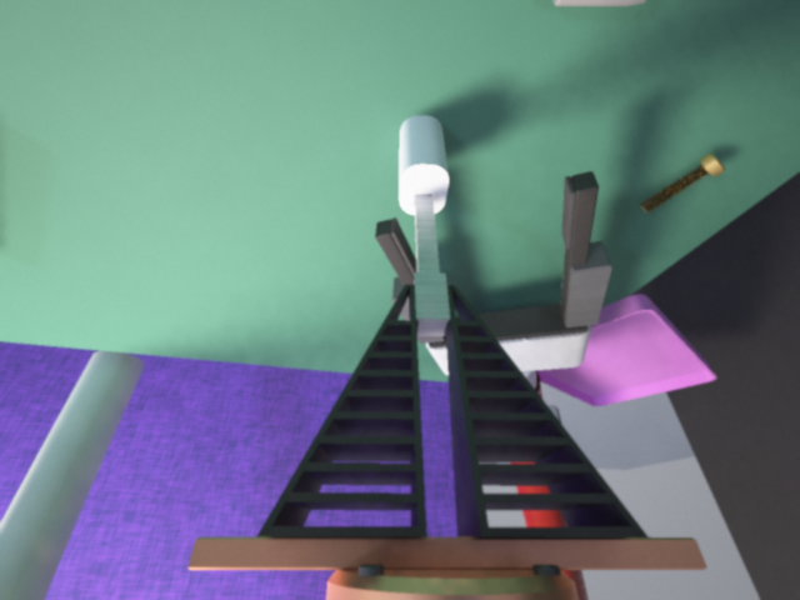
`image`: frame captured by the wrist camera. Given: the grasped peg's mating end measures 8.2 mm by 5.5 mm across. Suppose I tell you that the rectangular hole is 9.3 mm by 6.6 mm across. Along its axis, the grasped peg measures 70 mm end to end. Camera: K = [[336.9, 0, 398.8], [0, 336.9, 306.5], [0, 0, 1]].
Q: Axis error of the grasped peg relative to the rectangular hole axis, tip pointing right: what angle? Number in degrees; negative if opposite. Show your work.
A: Tip at (423, 199)
50 mm back along its center line: (428, 283)
If it were straight, that would be at (428, 284)
The difference has a component of 0.2 px right
At about 2.61 px/mm, that's 0.2 / 2.61 = 0.1 mm
Its back end leans asin(0.1 / 50) = 0° that way
So: 0

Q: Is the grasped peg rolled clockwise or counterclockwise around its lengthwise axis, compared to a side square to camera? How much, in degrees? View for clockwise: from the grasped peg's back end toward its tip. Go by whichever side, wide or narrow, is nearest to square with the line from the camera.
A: 8 degrees clockwise
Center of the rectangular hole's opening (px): (424, 200)
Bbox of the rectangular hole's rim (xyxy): [413, 194, 434, 206]
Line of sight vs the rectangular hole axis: 39 degrees
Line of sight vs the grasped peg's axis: 38 degrees

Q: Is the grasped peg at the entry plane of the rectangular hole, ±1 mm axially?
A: Yes
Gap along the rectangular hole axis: 0.2 mm
